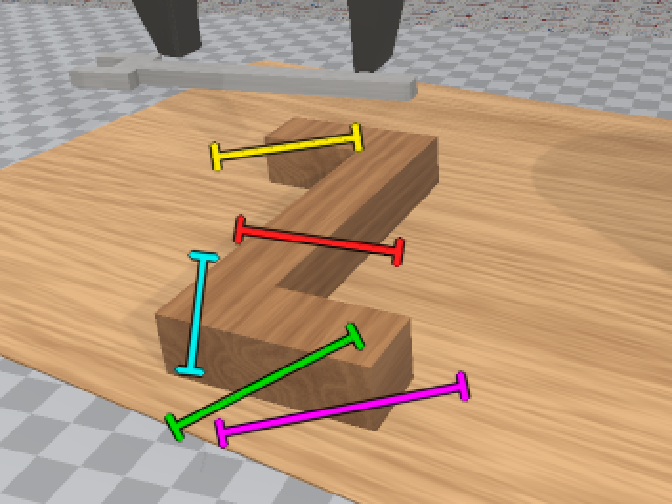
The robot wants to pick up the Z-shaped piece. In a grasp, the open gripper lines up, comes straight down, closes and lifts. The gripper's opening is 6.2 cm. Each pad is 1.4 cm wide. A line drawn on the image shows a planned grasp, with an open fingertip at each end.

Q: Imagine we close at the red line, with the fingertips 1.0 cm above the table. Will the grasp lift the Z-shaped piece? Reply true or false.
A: true
